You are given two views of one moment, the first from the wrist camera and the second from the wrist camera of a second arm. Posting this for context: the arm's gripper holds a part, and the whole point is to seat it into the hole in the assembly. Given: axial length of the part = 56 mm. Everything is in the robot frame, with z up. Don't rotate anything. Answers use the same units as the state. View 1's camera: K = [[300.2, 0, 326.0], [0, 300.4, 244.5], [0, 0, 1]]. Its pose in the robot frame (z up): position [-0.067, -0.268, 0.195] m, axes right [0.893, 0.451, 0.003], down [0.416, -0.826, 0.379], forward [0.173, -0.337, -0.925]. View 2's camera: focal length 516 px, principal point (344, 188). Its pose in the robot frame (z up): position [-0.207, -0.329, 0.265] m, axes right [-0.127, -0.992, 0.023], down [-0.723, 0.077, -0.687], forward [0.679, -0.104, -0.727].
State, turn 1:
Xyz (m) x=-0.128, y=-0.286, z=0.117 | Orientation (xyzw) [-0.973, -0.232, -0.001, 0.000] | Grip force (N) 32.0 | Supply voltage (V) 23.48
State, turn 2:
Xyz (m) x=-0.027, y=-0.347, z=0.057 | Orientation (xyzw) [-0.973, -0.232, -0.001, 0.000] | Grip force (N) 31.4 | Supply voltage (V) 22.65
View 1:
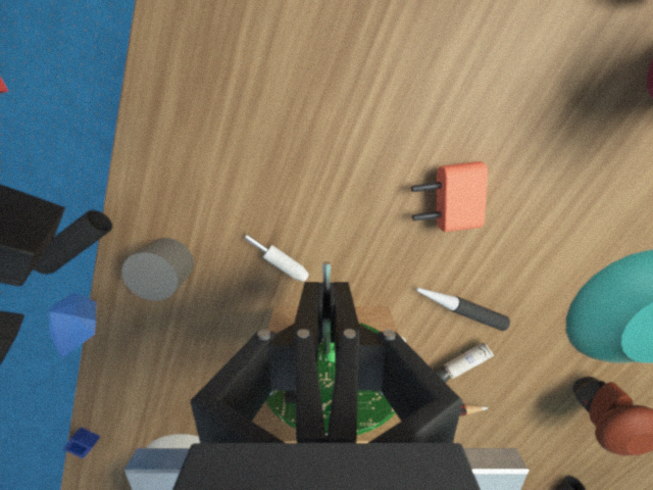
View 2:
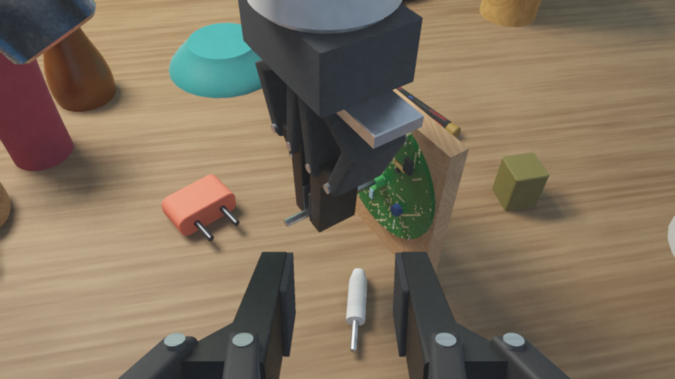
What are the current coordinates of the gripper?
x=-0.027, y=-0.347, z=0.057
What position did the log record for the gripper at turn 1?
x=-0.128, y=-0.286, z=0.117
